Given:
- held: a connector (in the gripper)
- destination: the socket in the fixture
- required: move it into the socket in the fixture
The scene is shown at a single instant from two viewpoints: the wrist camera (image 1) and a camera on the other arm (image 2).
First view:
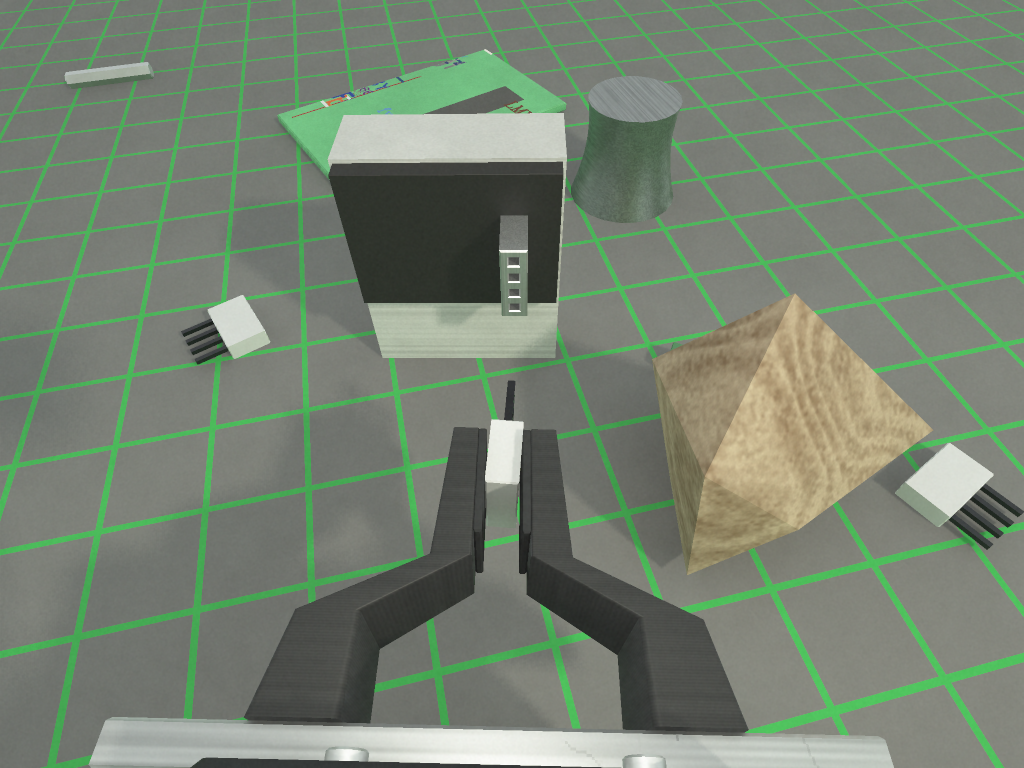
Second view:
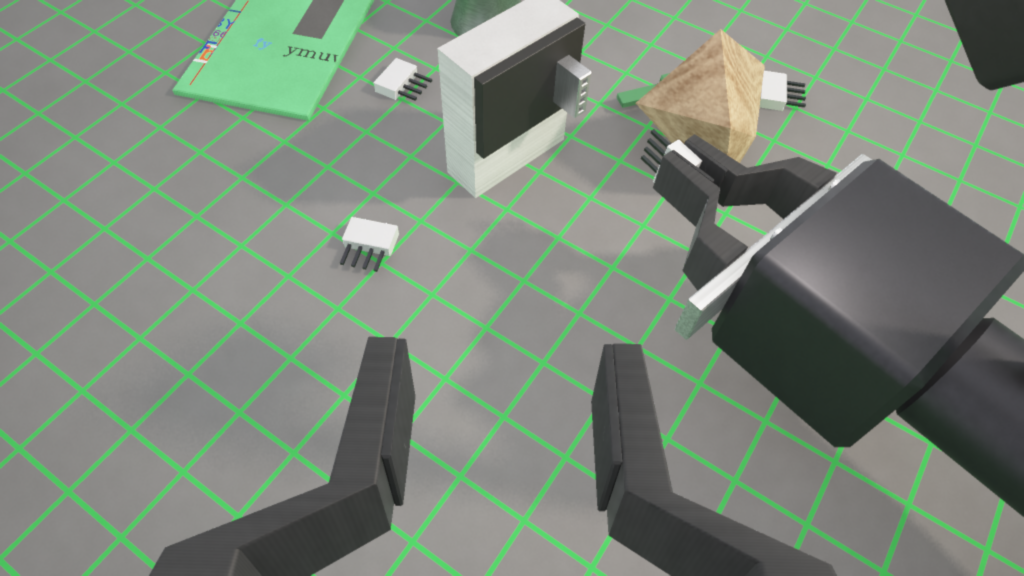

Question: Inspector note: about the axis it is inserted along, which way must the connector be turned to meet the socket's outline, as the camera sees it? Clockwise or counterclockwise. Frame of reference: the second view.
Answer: counterclockwise
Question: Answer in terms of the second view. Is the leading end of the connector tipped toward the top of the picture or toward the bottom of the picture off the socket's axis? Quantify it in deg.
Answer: 5° up
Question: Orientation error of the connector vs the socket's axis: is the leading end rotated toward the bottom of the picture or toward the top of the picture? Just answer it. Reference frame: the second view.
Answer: Up
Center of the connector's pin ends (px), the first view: (510, 403)
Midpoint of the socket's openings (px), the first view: (514, 285)
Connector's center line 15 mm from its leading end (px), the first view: (505, 466)
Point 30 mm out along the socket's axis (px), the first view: (512, 380)
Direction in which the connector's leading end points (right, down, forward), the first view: [0.08, -0.82, 0.57]
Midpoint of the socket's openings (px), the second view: (583, 95)
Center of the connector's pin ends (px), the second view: (647, 144)
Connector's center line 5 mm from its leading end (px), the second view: (655, 152)
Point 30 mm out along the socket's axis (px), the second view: (635, 135)
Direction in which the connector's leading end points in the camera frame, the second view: [-0.62, -0.70, 0.35]
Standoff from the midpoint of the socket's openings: 36.5 mm
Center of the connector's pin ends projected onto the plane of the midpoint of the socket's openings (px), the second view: (583, 95)
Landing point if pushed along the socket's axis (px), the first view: (513, 284)
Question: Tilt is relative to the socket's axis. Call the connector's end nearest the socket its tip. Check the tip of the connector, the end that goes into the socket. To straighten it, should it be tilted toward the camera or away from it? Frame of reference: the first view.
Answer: Away from it
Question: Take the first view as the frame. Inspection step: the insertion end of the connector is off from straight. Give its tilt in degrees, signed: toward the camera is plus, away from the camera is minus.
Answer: 4°
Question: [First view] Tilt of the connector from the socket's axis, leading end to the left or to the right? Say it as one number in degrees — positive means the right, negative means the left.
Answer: 3
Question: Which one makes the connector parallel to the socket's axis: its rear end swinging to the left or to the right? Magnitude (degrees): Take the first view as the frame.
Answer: 3° right
